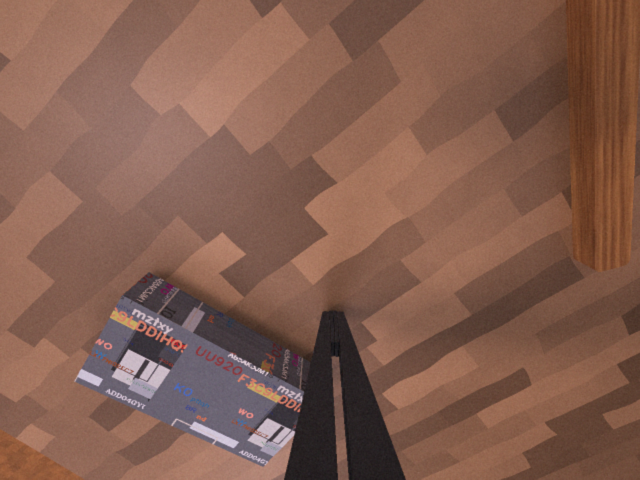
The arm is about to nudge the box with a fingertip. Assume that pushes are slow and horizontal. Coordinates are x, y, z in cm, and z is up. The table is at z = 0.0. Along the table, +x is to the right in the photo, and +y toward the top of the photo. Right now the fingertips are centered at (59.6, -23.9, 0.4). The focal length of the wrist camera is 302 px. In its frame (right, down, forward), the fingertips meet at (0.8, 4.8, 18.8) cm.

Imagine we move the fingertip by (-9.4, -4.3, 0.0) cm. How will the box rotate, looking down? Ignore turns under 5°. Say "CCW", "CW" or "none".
none

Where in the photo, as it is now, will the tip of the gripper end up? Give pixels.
(192, 370)

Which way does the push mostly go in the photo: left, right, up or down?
left
